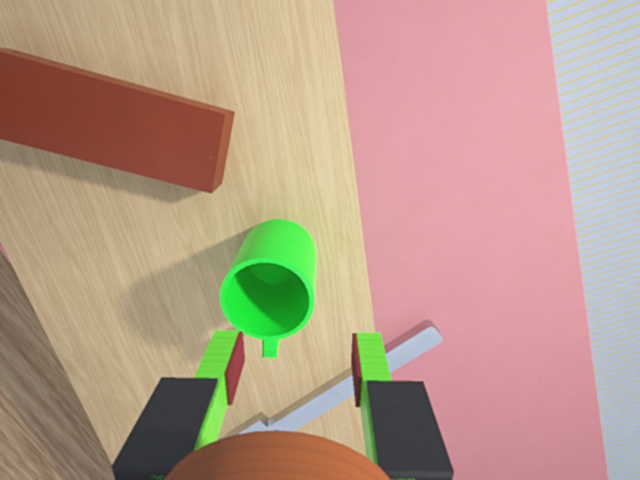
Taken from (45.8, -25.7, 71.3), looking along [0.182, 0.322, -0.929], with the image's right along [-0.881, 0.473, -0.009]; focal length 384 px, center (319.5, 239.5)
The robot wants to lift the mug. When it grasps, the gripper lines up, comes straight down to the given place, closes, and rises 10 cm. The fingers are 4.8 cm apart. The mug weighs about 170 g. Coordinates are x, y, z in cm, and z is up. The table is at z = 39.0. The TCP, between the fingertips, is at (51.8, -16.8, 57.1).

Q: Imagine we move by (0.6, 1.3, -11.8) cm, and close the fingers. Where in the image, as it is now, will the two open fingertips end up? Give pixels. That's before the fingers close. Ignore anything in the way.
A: (277, 262) and (341, 263)

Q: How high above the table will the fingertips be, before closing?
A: 6.3 cm

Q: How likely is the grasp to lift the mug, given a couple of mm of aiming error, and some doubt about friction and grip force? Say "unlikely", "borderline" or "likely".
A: borderline

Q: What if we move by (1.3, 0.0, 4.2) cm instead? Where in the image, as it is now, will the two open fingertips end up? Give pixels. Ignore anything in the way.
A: (190, 433) and (326, 435)

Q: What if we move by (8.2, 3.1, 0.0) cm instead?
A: (141, 450) and (235, 452)

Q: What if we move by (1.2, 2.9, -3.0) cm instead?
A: (264, 358) and (351, 360)

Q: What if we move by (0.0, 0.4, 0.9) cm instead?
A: (244, 365) and (356, 367)

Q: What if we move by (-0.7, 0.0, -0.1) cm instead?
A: (258, 338) and (366, 339)

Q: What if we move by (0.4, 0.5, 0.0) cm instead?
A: (242, 357) and (348, 358)

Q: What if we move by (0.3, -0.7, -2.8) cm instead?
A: (243, 303) and (336, 304)

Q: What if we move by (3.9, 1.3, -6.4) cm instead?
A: (222, 321) and (298, 322)
